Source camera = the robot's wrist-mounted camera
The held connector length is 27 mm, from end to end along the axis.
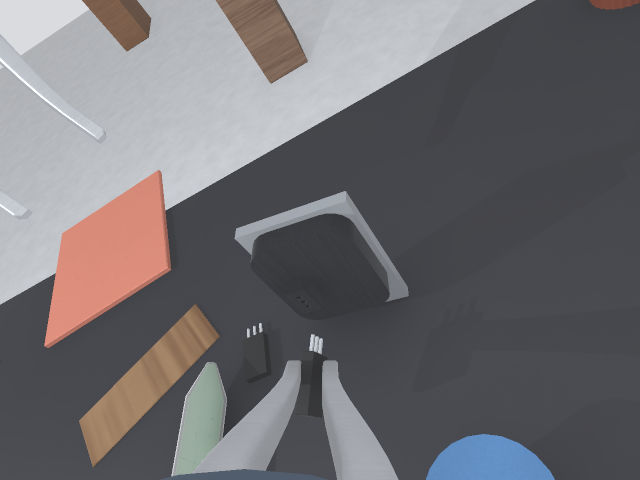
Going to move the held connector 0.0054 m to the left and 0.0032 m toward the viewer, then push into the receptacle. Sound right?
Not yet. Tilt the held connector's tail end 5° to the right and 17° toward the viewer, pivoting on its tip. Then make that move, and push it straight in.
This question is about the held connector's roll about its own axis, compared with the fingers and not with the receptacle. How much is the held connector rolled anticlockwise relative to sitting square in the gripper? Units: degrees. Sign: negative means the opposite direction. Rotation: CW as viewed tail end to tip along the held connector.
24
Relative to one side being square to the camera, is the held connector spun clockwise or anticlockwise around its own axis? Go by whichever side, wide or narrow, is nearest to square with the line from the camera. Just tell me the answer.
anticlockwise
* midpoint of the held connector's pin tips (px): (317, 336)
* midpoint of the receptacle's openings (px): (303, 302)
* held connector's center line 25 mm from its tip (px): (309, 408)
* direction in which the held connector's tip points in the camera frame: [0.09, -0.91, 0.41]
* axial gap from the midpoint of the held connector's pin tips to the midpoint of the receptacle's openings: 0.0126 m
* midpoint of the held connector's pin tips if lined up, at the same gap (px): (302, 332)
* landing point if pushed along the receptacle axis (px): (317, 307)
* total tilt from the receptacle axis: 17°
